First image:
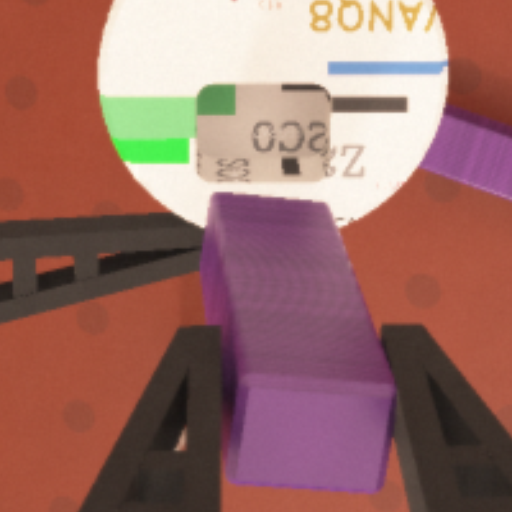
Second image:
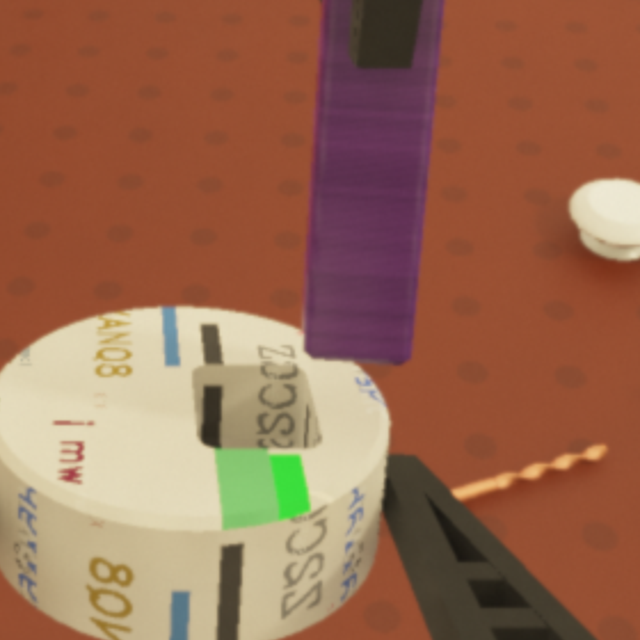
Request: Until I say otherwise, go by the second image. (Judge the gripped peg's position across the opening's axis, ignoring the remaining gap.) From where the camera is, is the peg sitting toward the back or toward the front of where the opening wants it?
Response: back

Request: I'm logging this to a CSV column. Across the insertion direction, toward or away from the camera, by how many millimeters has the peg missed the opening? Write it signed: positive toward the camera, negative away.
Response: -1.8

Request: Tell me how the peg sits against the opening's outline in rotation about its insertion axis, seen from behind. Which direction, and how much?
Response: Clockwise, 7 degrees

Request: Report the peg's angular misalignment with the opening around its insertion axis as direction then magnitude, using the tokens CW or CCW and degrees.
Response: CW 7

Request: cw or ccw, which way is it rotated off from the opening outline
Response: cw

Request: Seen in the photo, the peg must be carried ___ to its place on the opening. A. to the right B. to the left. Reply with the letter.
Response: B

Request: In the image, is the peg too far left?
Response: No

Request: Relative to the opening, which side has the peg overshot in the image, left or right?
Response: Right

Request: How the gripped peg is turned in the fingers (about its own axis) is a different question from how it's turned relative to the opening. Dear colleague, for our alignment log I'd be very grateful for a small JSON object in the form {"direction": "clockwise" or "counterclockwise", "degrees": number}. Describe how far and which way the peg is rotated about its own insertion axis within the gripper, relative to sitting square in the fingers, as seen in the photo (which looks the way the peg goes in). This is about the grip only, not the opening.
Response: {"direction": "clockwise", "degrees": 7}

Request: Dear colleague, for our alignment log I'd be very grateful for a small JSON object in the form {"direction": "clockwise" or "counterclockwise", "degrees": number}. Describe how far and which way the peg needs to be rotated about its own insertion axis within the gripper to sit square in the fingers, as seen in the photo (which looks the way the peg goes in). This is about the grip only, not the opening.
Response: {"direction": "counterclockwise", "degrees": 7}

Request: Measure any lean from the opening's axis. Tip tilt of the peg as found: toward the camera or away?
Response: As found, the tip is tilted 4° toward the camera.

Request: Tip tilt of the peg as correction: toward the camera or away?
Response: As correction, the tip should be tilted 4° away from the camera.

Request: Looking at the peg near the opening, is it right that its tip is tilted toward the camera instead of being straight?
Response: Yes
